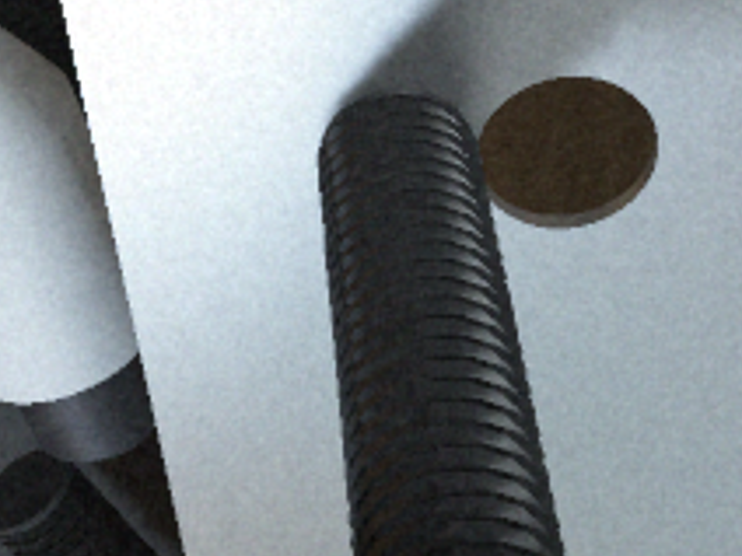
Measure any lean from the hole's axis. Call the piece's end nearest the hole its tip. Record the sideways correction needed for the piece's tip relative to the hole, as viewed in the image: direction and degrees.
Right, 4°
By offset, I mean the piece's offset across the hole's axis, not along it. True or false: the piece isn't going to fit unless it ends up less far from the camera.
False
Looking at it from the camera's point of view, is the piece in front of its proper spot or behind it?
front
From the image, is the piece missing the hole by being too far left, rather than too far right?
Yes
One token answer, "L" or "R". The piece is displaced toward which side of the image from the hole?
L
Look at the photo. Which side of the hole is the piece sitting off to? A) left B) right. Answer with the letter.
A
